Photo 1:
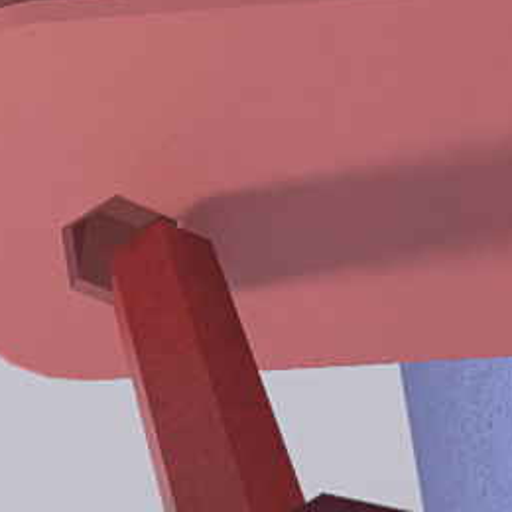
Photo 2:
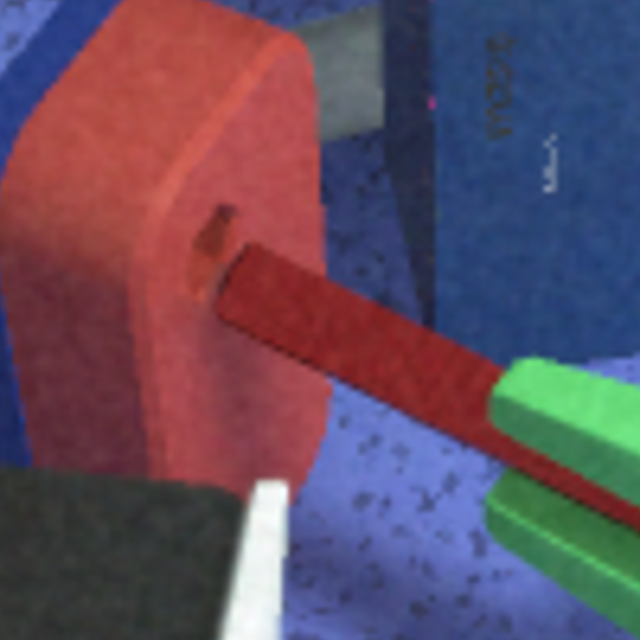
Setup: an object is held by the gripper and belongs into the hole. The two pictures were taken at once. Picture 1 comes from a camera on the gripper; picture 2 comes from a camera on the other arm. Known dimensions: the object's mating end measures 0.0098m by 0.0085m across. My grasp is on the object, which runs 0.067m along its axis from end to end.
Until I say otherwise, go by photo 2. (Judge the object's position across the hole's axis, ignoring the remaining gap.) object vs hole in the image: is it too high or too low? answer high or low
low
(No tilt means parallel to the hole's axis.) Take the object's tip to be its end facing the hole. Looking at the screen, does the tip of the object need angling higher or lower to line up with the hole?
Lower
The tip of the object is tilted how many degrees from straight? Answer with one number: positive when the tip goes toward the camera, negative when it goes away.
+11°
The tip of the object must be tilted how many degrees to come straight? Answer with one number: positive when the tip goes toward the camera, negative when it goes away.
-11°
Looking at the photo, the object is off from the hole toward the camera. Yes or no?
No
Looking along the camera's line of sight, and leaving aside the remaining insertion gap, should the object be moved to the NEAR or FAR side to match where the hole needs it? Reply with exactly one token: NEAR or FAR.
NEAR
